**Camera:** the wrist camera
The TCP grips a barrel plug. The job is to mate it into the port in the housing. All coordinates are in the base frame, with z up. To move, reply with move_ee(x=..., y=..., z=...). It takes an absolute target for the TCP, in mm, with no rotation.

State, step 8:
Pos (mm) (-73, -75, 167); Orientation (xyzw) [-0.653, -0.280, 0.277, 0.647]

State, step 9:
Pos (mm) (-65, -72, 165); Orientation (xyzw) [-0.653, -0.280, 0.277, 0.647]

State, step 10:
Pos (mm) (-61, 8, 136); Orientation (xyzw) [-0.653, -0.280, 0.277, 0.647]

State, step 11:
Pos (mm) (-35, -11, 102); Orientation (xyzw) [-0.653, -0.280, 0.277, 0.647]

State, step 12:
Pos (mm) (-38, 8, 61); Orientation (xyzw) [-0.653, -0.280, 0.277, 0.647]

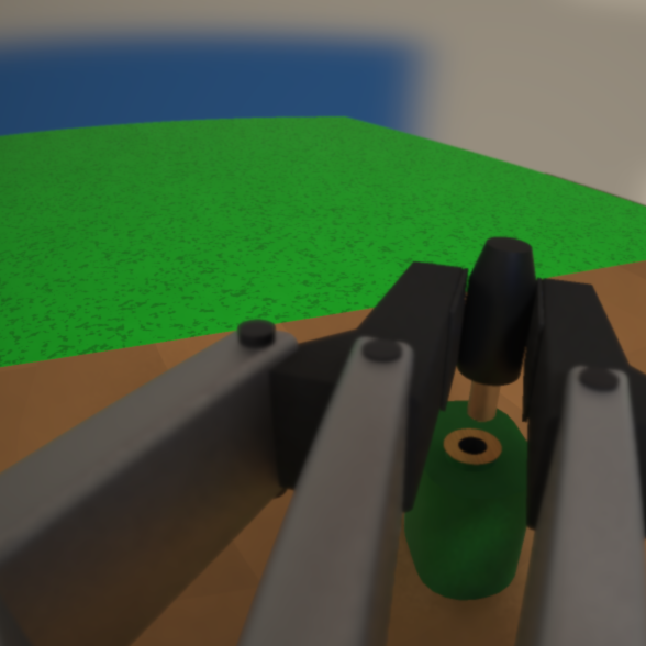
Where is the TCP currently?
(-38, 8, 61)

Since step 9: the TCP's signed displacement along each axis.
(27, 80, -104)

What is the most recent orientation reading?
[-0.653, -0.280, 0.277, 0.647]

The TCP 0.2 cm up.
move_ee(x=-38, y=8, z=63)
